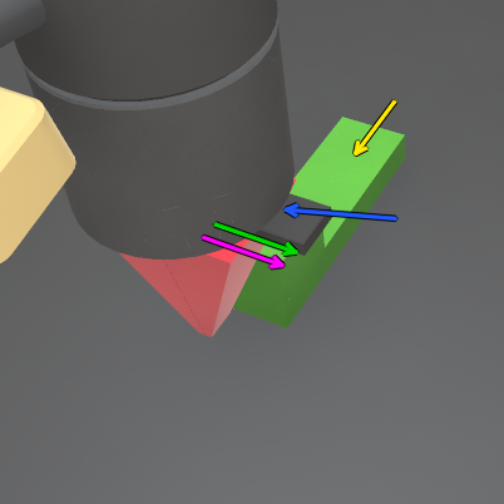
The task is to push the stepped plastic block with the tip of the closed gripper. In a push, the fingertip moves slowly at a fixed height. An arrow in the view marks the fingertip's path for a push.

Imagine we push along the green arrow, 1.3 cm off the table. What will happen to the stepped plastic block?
It slides, and turns counterclockwise by about 30° (seen from above).
